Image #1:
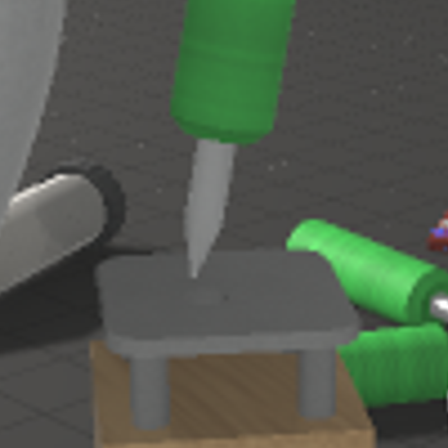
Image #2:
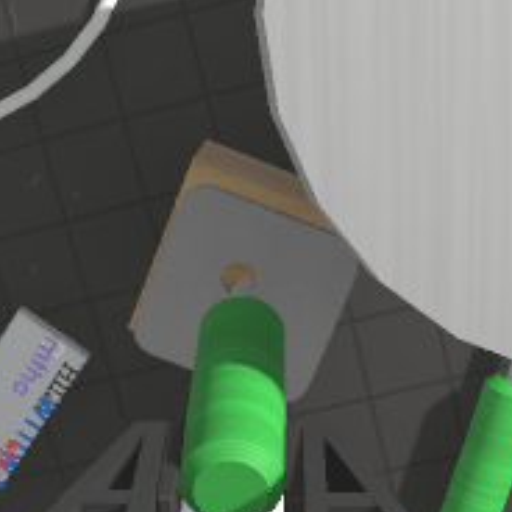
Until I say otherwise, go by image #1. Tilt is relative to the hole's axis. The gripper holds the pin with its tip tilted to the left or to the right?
The tip is tilted to the left.
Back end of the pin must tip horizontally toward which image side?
Left
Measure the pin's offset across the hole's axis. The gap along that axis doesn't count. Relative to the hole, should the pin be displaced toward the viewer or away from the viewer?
Toward the viewer
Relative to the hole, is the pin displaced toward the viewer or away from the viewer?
Away from the viewer
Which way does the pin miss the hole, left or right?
left
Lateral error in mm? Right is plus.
-1 mm
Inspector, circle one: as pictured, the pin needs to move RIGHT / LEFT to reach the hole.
Right
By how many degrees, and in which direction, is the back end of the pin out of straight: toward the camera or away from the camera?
5.9°, away from the camera
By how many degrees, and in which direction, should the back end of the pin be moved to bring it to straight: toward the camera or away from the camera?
5.9°, toward the camera
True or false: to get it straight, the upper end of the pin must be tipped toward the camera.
True
